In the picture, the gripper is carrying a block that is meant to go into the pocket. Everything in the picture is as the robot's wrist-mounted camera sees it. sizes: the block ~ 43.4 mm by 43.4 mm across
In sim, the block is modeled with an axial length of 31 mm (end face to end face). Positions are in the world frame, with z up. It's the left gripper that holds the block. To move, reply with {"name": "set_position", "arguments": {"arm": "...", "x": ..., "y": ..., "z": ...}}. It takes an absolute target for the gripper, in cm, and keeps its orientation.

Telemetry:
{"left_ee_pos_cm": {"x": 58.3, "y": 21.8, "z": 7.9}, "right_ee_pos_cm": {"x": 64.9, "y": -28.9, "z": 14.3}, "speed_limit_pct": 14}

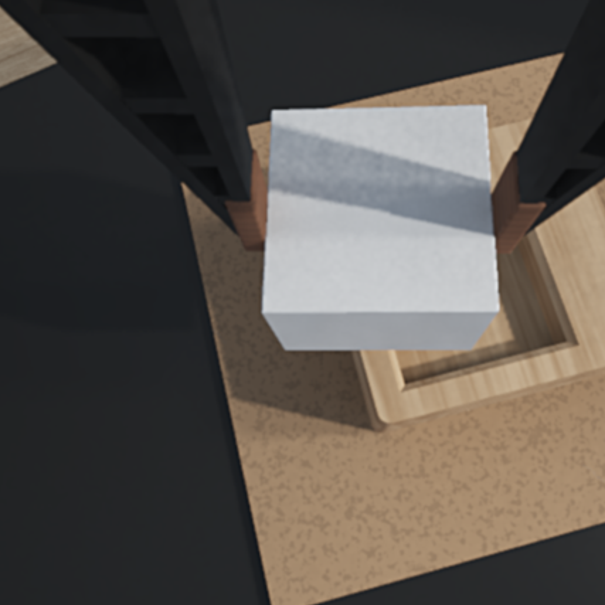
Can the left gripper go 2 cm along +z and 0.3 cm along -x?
{"name": "set_position", "arguments": {"arm": "left", "x": 58.0, "y": 21.8, "z": 9.9}}
